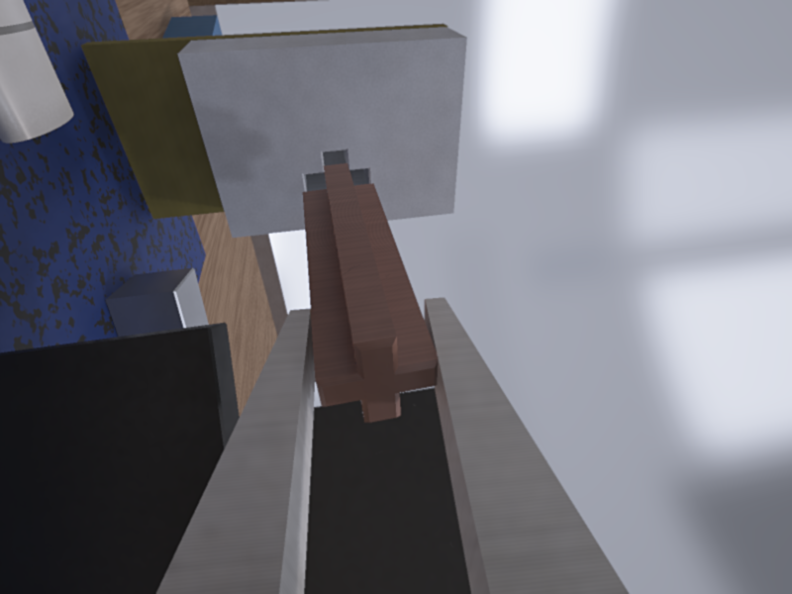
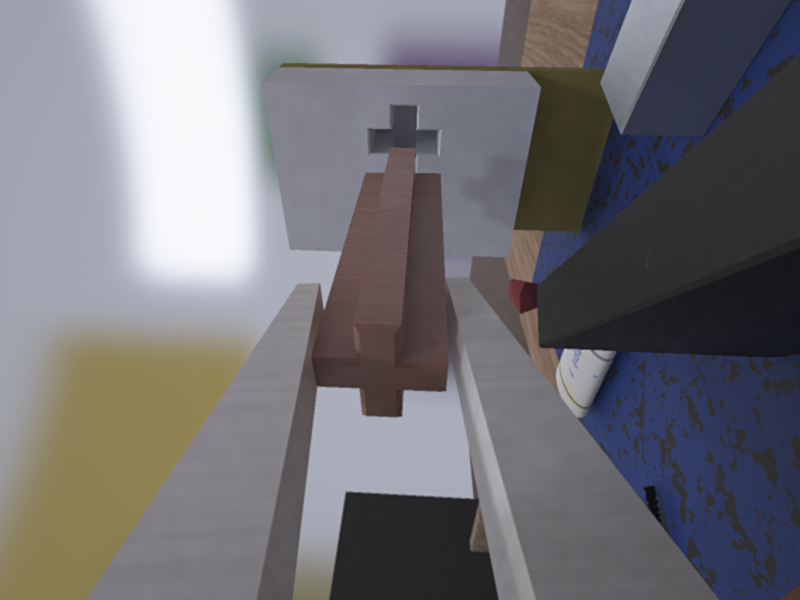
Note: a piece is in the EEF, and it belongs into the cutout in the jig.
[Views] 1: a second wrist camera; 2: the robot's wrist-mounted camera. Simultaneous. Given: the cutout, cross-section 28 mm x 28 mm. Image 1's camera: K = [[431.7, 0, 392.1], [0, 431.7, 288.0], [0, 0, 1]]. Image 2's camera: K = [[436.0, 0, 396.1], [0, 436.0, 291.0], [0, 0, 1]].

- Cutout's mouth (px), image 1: (337, 182)
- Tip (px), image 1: (339, 196)
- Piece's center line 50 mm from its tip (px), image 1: (355, 272)
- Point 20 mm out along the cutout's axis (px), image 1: (341, 203)
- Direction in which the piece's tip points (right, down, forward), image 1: [-0.19, -0.61, 0.77]
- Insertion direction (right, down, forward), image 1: [-0.18, -0.61, 0.77]
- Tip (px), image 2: (403, 183)
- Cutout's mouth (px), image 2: (403, 142)
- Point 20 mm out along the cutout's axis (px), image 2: (401, 161)
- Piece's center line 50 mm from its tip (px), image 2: (393, 258)
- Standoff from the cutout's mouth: 26 mm
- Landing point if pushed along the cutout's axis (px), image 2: (405, 157)
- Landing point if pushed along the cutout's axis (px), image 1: (334, 169)

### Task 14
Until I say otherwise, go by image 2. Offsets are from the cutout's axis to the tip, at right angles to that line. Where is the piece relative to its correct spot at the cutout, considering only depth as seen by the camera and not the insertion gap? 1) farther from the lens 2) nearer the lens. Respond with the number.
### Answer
1

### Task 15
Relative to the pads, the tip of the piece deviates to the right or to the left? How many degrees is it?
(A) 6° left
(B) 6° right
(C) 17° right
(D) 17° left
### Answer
B

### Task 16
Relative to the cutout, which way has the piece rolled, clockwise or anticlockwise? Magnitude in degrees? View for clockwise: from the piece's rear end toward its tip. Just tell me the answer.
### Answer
Anticlockwise, 1°

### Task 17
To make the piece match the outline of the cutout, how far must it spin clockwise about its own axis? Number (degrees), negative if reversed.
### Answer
1

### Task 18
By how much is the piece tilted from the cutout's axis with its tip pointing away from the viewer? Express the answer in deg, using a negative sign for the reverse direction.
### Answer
0

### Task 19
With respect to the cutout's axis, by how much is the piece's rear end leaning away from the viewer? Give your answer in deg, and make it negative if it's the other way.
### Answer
0

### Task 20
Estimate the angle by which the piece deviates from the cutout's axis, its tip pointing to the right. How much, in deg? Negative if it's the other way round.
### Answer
1
